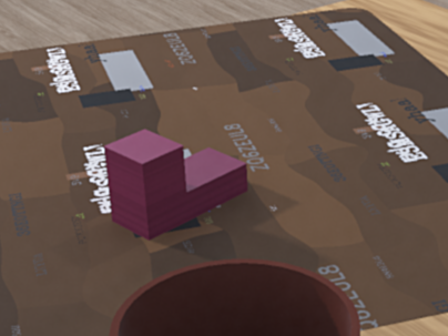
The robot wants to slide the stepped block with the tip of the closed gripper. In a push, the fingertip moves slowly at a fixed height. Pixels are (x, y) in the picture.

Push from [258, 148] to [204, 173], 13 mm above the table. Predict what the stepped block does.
It slides along with almost no turn.
